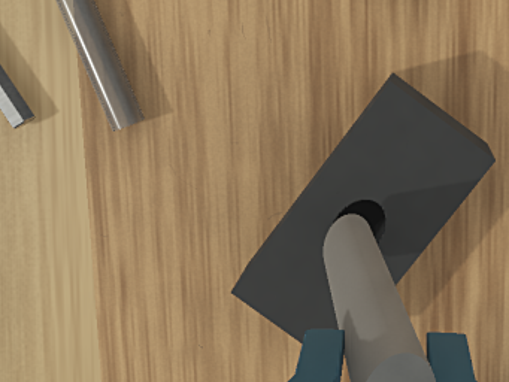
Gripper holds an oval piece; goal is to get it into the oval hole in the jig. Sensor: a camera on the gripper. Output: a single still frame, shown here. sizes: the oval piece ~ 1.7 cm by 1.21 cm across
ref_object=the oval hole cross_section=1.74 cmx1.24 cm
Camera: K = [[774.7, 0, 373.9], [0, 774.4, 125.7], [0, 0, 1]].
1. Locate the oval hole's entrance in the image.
[357, 229]

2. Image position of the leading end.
[347, 246]

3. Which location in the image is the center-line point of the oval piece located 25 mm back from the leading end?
[360, 285]

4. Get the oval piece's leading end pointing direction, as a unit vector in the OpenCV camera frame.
[-0.14, -0.18, 0.97]

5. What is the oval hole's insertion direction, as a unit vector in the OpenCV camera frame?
[0.05, -0.17, 0.98]

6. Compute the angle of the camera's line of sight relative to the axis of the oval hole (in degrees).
18°

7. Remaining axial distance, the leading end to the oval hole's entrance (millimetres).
10.1 mm

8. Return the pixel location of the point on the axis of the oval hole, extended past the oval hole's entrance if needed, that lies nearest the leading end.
[354, 241]

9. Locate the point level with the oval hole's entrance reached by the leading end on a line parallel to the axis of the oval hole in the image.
[351, 234]

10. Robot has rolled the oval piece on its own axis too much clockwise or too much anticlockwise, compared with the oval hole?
anticlockwise

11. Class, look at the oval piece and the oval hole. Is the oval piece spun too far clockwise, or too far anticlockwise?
anticlockwise

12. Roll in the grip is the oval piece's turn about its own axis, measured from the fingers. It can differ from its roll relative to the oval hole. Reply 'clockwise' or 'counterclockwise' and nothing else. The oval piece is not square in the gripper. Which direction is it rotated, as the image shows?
clockwise

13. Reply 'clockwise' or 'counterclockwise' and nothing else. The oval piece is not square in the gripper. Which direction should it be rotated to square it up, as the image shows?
counterclockwise

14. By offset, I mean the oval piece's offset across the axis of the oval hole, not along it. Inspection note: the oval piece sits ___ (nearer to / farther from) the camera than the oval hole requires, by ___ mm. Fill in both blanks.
Farther from, 1.7 mm

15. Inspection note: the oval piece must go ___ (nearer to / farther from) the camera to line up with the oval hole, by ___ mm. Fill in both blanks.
Nearer to, 1.7 mm

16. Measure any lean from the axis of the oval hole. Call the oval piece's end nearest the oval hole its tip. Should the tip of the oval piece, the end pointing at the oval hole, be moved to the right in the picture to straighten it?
Yes

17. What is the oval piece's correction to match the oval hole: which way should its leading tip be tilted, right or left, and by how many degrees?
Right, 11 degrees
